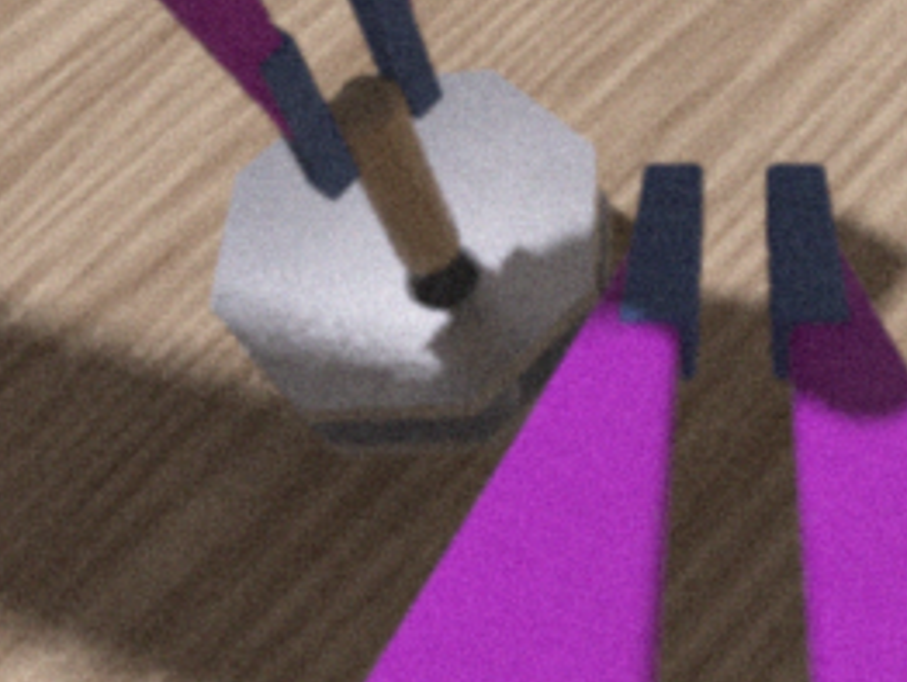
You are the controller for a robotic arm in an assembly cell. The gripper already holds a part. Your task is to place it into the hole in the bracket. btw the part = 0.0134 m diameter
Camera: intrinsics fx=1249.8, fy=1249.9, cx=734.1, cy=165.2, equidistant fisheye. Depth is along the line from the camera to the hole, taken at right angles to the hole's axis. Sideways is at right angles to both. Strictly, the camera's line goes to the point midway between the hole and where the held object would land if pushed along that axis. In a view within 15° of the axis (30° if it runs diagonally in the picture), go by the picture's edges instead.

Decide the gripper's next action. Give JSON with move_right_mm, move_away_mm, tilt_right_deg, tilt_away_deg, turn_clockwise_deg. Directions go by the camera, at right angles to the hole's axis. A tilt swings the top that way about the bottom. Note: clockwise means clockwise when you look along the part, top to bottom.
{"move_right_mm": -0.2, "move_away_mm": -0.4, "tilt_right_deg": 0, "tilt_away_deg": 0, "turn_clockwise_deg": 0}
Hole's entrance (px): (442, 275)
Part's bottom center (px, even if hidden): (429, 247)
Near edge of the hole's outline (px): (455, 302)
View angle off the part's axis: 36.0°
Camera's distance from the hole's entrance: 25.4 cm
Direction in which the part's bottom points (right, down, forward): [0.06, 0.58, 0.81]
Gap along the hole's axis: 10.0 mm
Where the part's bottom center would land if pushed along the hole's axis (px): (442, 273)
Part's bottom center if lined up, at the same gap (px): (429, 249)
